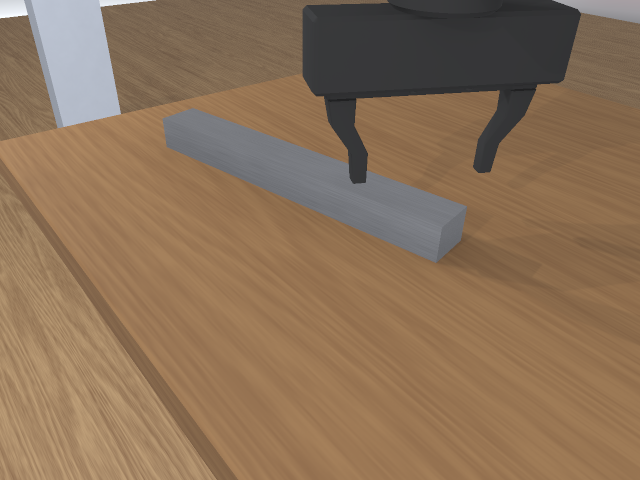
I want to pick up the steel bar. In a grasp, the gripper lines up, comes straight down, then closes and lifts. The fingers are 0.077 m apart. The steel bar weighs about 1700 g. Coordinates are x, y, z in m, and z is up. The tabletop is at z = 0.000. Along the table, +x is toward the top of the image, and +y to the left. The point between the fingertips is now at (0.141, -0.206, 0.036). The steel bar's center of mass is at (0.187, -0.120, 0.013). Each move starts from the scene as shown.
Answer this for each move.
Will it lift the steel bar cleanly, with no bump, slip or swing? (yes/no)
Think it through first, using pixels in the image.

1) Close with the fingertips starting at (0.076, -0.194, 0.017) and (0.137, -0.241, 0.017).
Open fingertips: (414, 255) and (470, 202)
Their height above the table: 0.017 m
Way in: clear.
The fingers overlap it by 0.009 m from their tips.
Width at the pads: 0.033 m
Once gripped, the pads press on it head-on.
Weight: about 1700 g
Center of mass: (293, 172), 0.128 m horizontally from the middle of where it's gripped
That's more twist than the pads can resist.
Answer: no

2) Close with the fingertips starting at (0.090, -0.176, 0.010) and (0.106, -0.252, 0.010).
Open fingertips: (379, 250) and (497, 237)
Their height above the table: 0.010 m
Way in: clear.
The fingers overlap it by 0.016 m from their tips.
They meet a corner or a slope.
That's too steep for friction to hold.
Answer: no
